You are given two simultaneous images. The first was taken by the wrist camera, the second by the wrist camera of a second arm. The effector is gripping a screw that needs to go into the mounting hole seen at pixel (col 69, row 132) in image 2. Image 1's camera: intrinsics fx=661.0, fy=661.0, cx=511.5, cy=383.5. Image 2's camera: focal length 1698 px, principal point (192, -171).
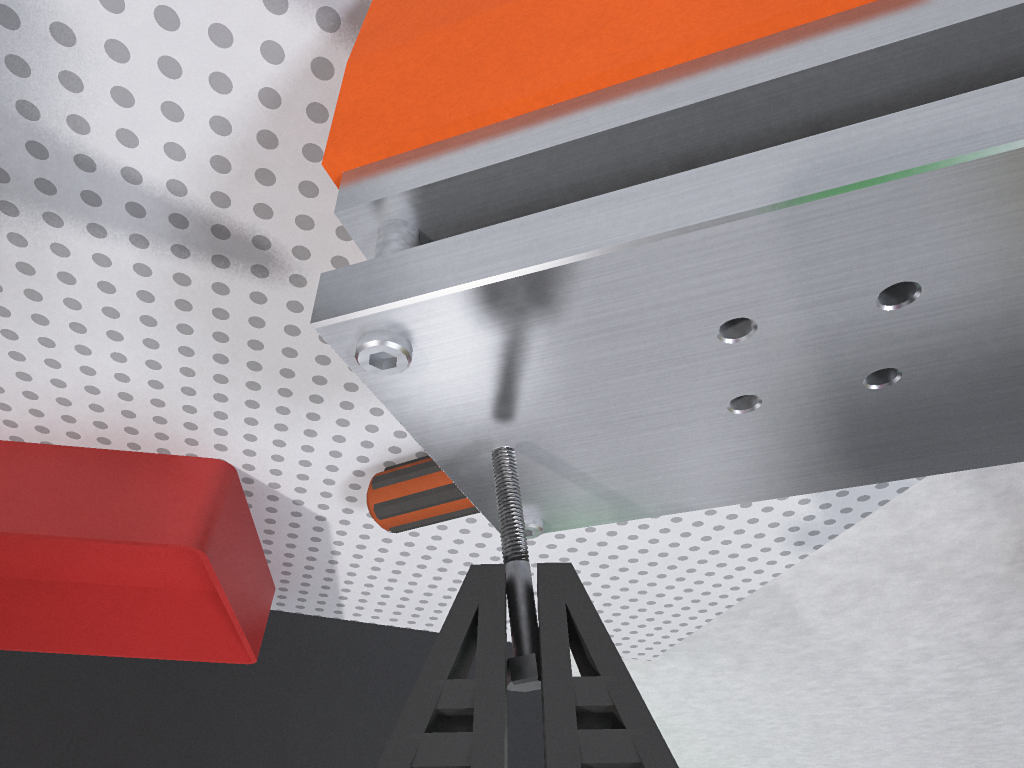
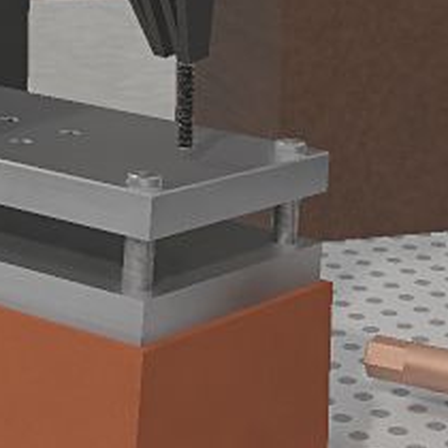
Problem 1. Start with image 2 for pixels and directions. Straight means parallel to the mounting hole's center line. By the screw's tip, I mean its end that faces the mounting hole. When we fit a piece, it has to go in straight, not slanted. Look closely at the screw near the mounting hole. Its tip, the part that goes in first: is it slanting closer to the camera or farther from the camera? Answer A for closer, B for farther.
A

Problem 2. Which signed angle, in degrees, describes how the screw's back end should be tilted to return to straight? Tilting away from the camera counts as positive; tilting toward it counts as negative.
-4°

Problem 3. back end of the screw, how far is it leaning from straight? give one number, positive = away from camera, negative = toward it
+4°

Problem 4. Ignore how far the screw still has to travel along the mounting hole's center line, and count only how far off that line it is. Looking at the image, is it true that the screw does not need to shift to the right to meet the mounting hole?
Yes

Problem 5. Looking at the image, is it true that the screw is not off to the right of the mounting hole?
No

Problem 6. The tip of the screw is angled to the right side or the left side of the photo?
It is angled to the right side.

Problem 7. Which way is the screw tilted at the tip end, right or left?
Right

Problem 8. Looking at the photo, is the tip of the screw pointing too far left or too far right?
It's pointing too far right.

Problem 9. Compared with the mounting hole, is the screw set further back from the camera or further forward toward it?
Further forward
